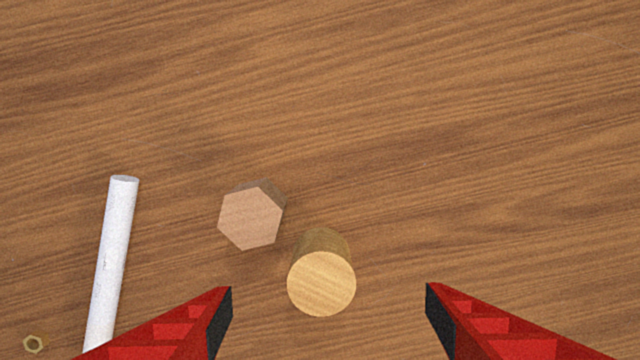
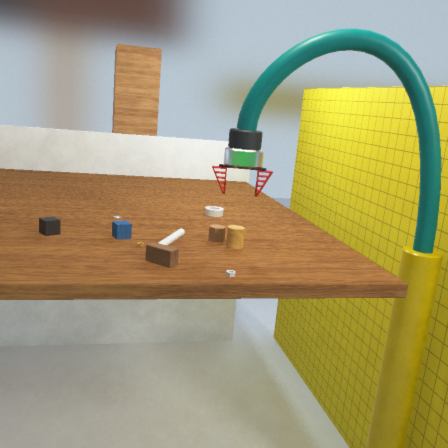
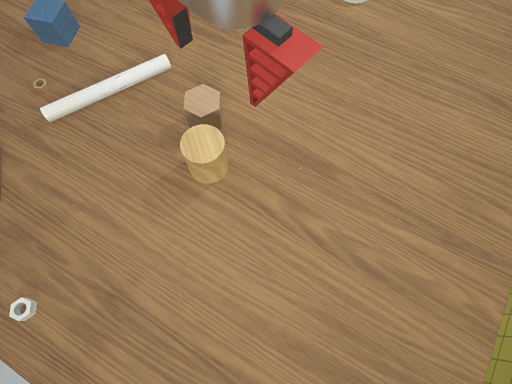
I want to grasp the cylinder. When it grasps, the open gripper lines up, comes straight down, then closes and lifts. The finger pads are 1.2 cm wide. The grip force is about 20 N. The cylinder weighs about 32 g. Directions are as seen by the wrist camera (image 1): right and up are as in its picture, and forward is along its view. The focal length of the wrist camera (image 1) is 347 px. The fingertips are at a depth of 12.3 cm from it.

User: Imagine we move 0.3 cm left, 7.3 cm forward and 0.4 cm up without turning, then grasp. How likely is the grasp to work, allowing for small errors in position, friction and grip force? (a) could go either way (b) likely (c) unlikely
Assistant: c
